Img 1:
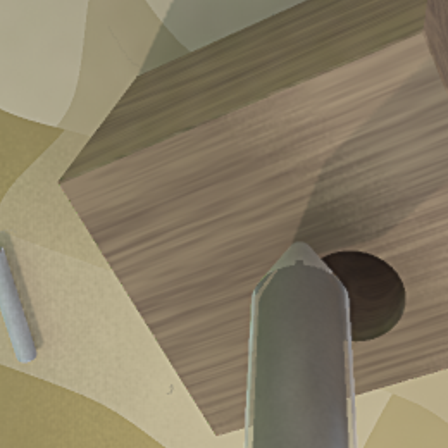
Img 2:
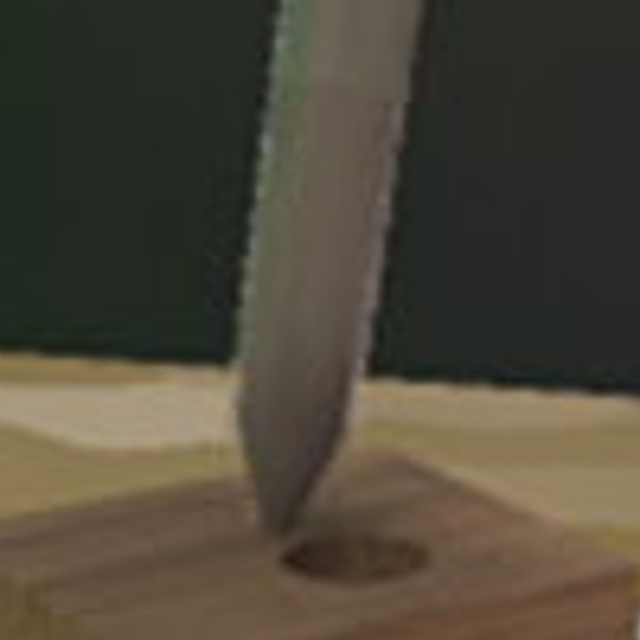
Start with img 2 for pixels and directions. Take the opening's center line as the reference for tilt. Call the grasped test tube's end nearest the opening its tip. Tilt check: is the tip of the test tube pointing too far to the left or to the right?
left
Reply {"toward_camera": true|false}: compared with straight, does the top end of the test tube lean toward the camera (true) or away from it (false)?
{"toward_camera": true}
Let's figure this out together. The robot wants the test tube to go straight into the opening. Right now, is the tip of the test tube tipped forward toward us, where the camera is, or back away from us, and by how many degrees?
Back away from us, 7 degrees.
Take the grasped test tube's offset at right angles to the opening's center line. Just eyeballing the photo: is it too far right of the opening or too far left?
It's too far left.
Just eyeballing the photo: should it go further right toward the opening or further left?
It should go further right.
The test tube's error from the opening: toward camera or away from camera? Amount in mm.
Away from camera, 9 mm.
